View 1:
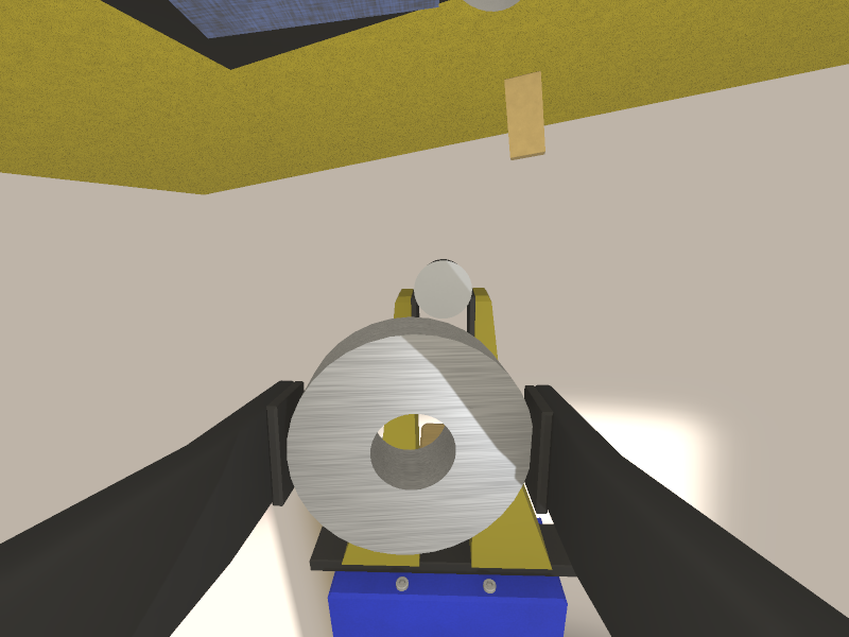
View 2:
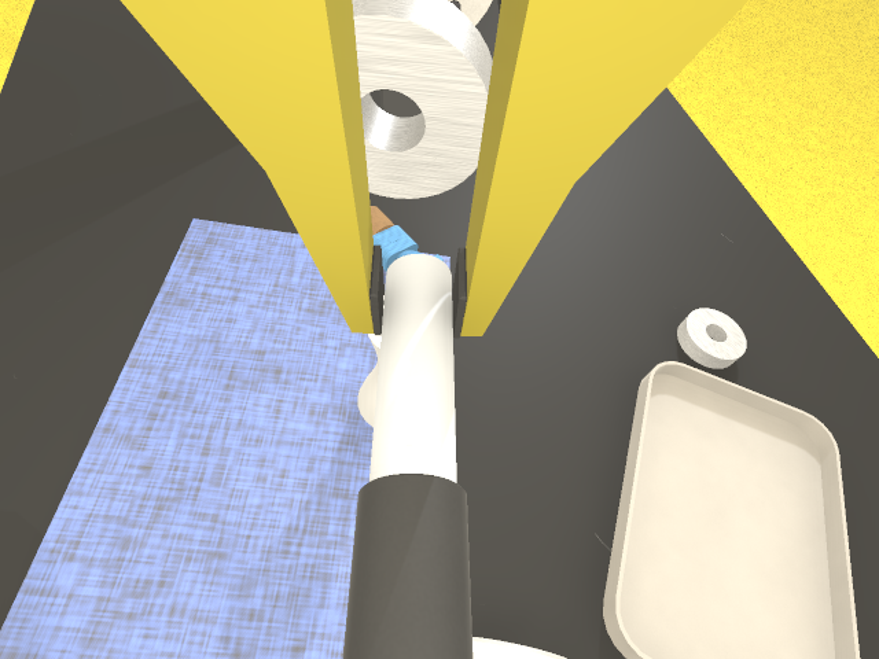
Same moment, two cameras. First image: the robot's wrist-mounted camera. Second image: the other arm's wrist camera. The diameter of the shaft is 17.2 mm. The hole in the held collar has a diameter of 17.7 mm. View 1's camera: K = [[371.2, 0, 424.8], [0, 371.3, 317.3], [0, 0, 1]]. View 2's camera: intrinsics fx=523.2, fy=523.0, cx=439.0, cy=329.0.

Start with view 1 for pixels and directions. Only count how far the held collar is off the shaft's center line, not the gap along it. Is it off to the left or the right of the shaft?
left
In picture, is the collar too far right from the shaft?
No
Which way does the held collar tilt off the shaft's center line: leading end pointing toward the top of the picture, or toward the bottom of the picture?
up
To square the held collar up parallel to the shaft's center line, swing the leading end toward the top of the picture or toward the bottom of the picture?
down
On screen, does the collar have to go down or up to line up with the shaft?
Up
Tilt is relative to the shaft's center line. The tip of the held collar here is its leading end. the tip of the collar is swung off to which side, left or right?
left
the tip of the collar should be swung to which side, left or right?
right
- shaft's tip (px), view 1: [442, 289]
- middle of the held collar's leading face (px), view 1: [410, 417]
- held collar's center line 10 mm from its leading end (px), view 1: [412, 440]
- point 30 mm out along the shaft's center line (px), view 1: [443, 297]
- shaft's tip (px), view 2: [418, 277]
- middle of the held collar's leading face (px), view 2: [390, 122]
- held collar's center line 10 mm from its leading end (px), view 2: [397, 98]
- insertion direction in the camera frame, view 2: [0.00, 0.78, -0.62]
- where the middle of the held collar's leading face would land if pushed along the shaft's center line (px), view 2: [384, 181]
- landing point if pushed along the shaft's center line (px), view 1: [417, 386]
